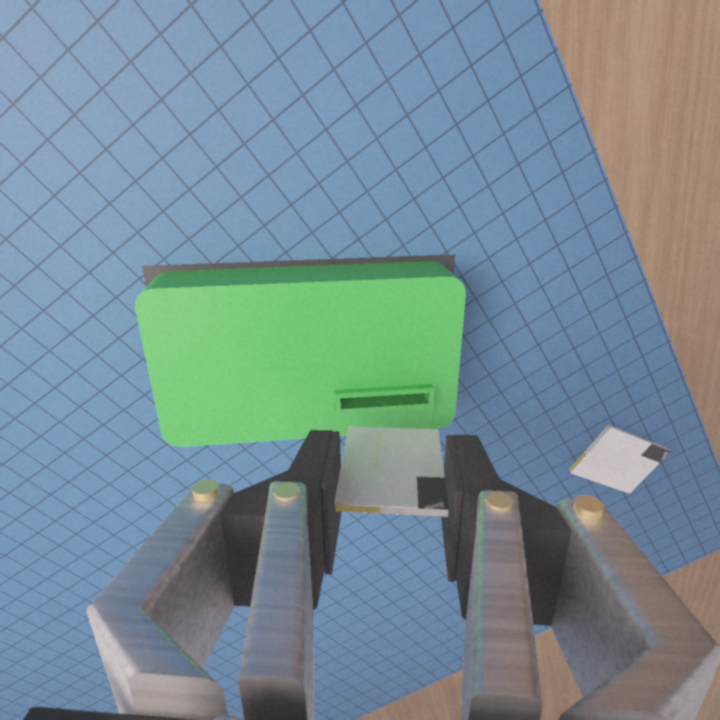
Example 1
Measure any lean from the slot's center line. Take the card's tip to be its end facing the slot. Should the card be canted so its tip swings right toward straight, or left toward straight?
Left
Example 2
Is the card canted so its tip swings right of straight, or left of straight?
Right
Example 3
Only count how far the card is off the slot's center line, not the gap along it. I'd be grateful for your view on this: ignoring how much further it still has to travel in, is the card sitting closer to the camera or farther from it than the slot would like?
farther
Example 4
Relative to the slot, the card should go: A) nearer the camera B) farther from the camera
A
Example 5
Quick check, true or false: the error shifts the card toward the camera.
False
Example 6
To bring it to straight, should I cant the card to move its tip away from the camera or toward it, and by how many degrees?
Tip toward the camera, 5°
